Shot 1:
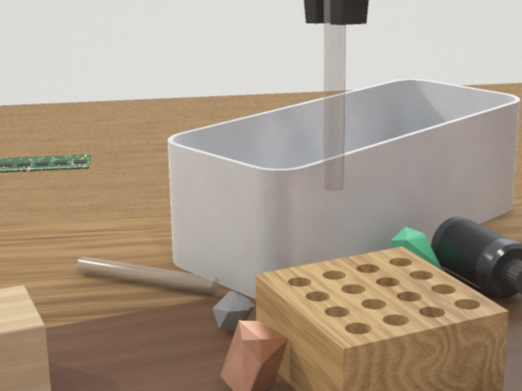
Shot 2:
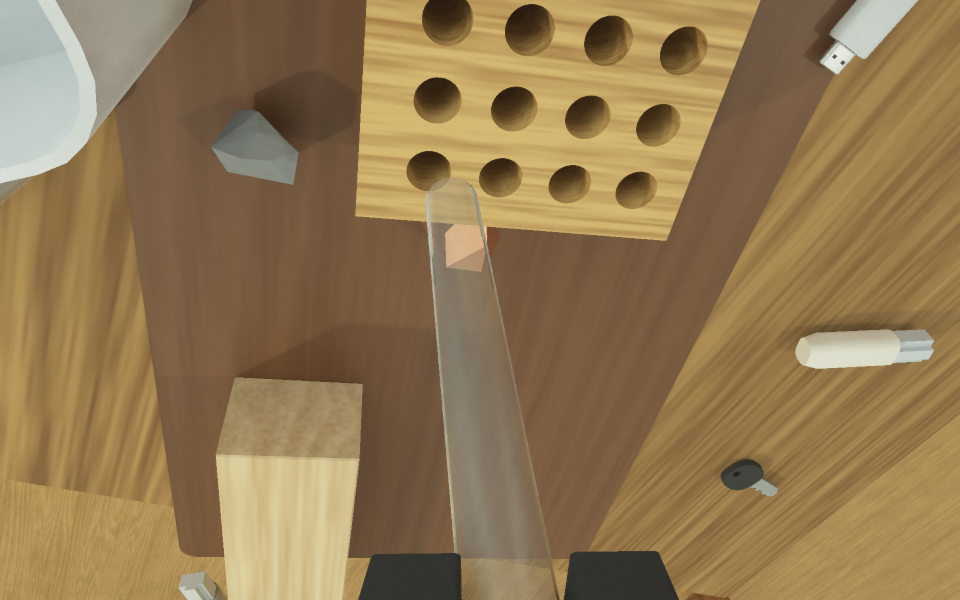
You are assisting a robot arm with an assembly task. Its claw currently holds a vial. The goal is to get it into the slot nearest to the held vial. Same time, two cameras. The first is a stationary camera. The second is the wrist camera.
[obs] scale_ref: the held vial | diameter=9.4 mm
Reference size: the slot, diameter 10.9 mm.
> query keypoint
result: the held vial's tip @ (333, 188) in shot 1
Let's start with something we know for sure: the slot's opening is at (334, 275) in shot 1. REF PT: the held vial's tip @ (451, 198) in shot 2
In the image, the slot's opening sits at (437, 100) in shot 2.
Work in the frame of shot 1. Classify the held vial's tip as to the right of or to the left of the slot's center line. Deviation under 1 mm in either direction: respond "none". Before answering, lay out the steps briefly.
Leading end at (333, 188), slot at (334, 275)
Gap along the axis ≈ 42.4 mm
Pushed straight in, it lands at (332, 275)
Its miss has a component of 1.4 px left
Scale that way ≈ 2.18 px/mm
Offset = 1.4 / 2.18 = 0.6 mm
So: none
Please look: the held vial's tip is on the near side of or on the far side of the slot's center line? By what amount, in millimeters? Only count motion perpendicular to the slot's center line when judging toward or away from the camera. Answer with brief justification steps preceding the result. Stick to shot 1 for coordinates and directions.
Shot 1: leading end at (333, 188), slot at (334, 275)
Shot 2: leading end at (451, 198), slot at (437, 100)
Let g be the gap along the axis, d the offset away from shot 1's camera, and s the offset to the right in shot 1
s ≈ -0.6 mm
In shot 1 it looks 38.9 mm out along the axis: 0.92 g + 0.39 d = 38.9
In shot 2 it looks 16.9 mm out along the axis: 0.38 g - 0.63 d - 0.67 s = 16.9
Solving: g = 42.5 mm, d = -0.5 mm
So: 0.5 mm to the near side
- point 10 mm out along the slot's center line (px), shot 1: (334, 254)
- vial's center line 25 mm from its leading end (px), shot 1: (334, 134)
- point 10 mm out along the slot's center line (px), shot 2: (440, 119)
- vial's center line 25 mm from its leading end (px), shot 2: (463, 283)
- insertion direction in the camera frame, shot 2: [-0.11, -0.62, 0.77]
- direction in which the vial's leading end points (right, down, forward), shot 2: [-0.11, -0.62, 0.77]
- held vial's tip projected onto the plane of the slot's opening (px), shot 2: (437, 104)
